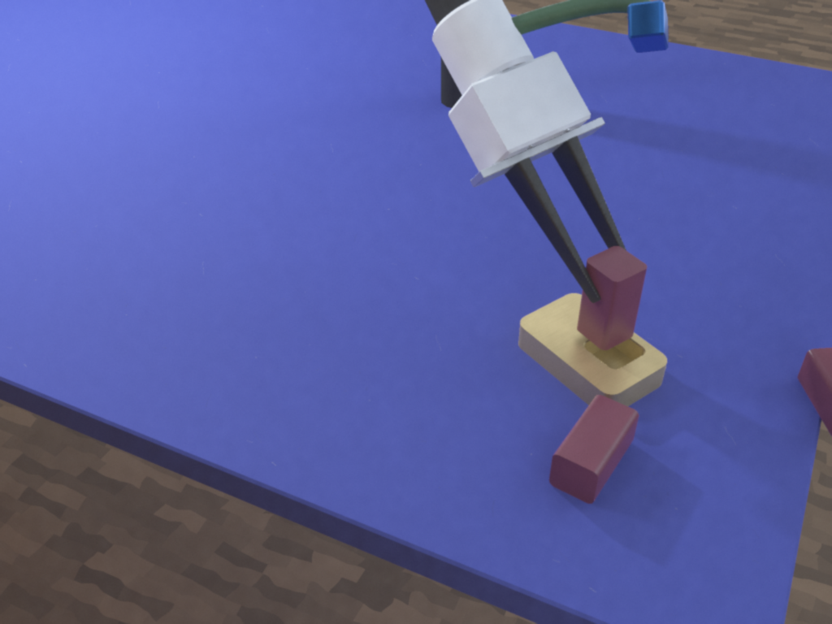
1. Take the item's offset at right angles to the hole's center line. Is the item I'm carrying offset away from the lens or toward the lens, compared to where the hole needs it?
It's offset away from the lens.
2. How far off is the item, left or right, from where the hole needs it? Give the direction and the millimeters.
9.1 mm left
